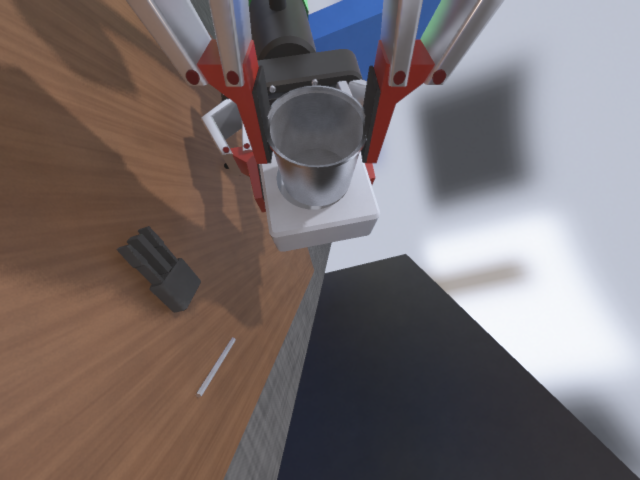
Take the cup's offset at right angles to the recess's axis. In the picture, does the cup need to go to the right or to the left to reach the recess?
It needs to go to the left.
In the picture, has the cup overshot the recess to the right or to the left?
It has overshot to the right.
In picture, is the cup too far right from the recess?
Yes
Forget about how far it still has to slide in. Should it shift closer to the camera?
No
